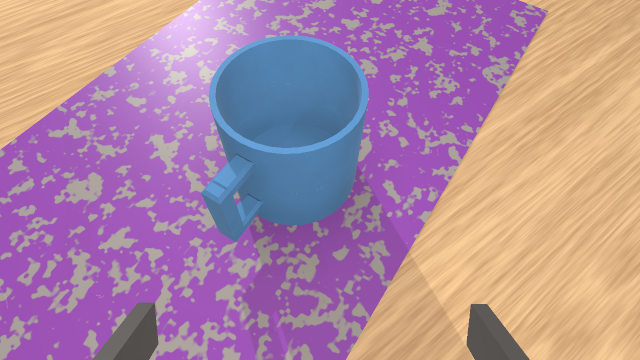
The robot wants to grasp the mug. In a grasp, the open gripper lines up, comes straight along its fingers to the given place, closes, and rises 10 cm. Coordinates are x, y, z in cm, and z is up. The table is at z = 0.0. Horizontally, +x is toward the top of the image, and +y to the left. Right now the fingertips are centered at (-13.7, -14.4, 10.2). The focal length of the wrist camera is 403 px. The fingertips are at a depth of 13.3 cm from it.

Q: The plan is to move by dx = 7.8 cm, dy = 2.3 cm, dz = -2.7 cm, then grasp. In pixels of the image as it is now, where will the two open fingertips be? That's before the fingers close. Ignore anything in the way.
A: (161, 167) and (372, 169)

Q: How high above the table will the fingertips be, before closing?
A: 7.4 cm

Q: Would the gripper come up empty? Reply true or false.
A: true
